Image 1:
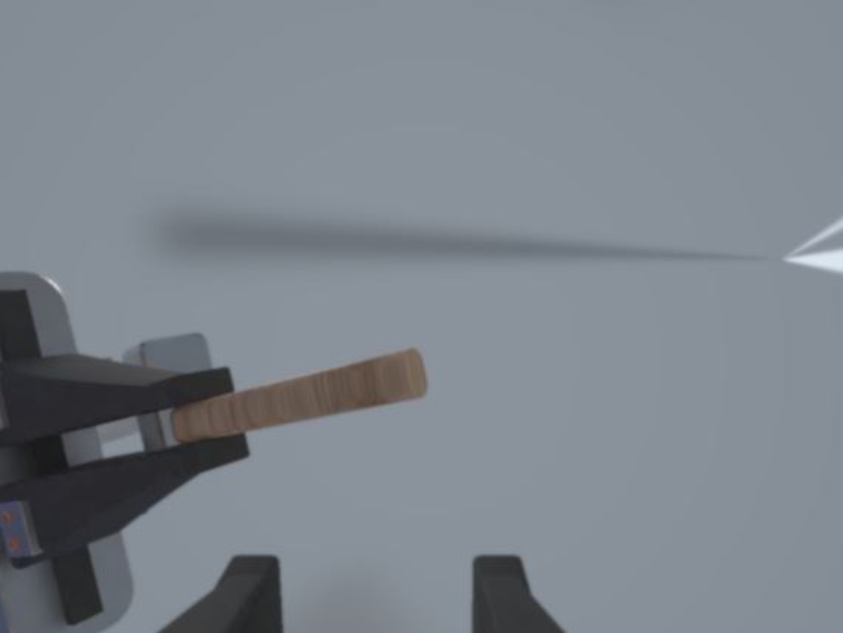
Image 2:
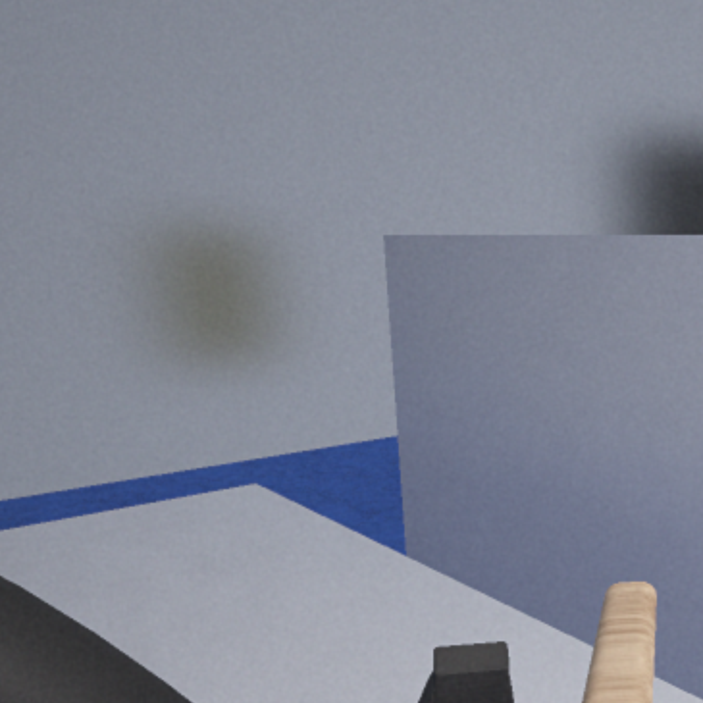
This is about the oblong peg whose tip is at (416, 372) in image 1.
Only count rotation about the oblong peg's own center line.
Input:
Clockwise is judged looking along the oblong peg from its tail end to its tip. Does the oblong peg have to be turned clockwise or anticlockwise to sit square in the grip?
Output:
clockwise

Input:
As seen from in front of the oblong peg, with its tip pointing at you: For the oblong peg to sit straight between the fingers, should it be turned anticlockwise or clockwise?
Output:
anticlockwise

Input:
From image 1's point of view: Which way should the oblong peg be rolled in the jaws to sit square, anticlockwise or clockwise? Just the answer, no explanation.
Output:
anticlockwise
